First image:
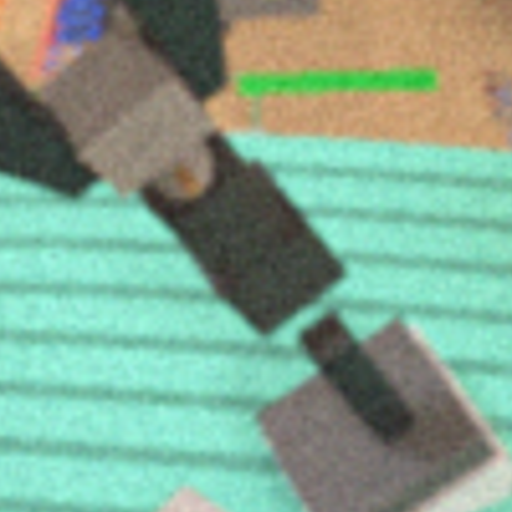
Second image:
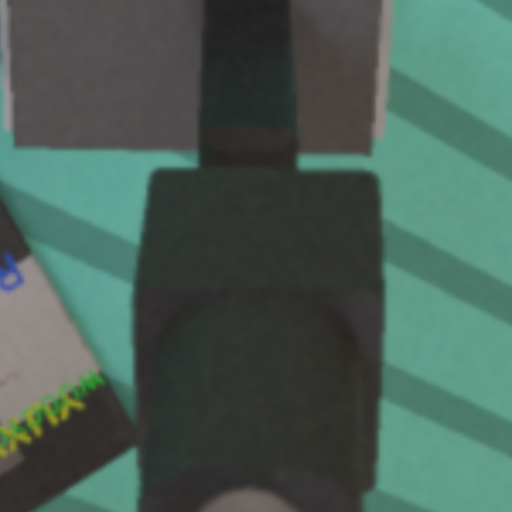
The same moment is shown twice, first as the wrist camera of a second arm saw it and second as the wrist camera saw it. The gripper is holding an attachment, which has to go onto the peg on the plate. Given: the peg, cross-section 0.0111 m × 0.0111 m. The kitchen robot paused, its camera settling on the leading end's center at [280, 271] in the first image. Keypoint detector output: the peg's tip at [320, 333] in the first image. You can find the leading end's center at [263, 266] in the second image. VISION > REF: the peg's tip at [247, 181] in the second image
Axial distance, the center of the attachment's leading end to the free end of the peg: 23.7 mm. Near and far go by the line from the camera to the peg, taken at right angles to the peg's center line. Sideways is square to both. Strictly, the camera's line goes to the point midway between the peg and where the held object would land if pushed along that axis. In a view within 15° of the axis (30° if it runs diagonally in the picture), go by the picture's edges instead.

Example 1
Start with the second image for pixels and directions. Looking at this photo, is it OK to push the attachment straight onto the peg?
No. Swing the attachment's back end 2° right and 6° toward the camera, pivoting on its leading end. Move the attachment 1 mm left and 1 mm away from the camera. Then guide it straight on.
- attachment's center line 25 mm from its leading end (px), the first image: [230, 217]
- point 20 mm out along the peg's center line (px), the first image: [285, 289]
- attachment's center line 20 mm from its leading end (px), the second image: [258, 383]
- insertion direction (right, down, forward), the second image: [0.00, -0.55, 0.84]
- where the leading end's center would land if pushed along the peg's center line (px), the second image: [261, 169]
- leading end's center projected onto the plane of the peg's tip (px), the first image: [323, 325]
